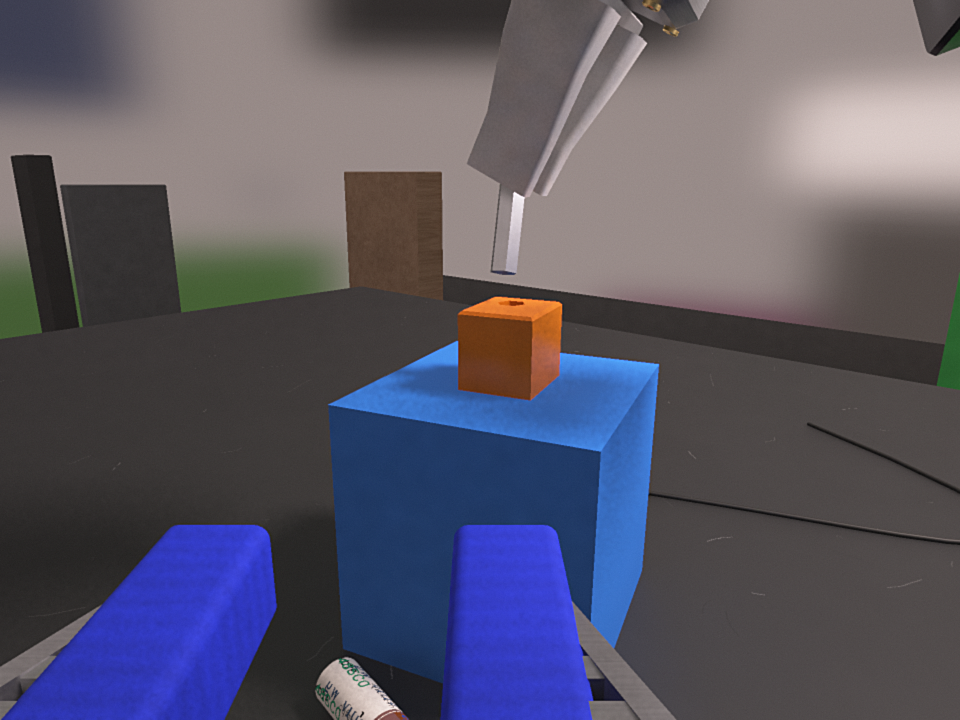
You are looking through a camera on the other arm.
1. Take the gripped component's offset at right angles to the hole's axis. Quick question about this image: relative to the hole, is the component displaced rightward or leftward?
It's displaced leftward.

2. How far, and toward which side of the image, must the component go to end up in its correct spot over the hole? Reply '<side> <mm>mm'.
right 3mm

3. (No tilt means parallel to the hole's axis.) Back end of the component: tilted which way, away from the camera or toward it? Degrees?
Away from the camera, 17°

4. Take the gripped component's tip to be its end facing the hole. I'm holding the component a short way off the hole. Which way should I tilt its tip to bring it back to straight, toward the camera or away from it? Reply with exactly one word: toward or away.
away

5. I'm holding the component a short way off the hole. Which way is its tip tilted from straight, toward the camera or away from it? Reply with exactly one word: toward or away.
toward

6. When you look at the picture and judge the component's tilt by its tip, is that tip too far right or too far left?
The tip is too far left.
